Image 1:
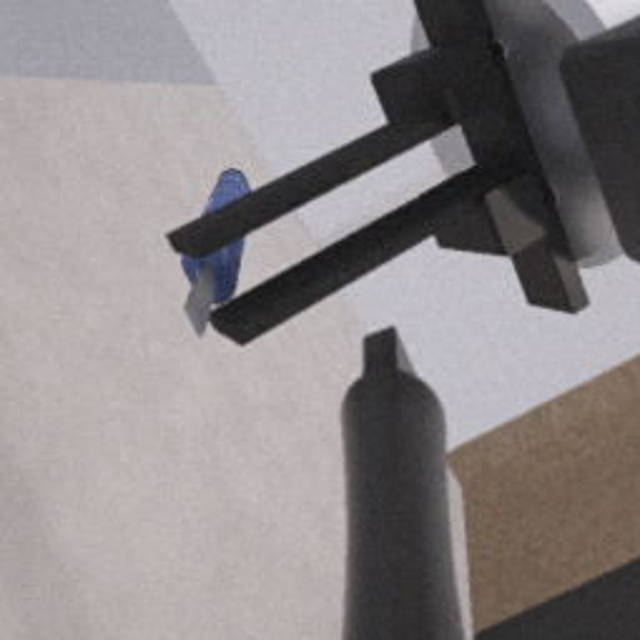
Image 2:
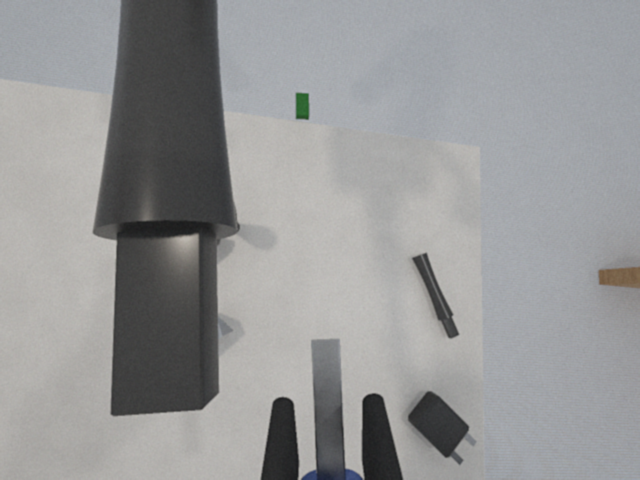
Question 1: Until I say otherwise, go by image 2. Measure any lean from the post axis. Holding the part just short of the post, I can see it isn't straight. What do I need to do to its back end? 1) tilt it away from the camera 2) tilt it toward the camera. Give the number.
2
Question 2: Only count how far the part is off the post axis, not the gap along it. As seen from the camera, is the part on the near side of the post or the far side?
near
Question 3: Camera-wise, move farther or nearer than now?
Farther
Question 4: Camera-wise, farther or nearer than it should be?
Nearer
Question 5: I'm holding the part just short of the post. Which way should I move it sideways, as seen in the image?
Right.
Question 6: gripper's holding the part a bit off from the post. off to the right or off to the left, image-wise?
to the left
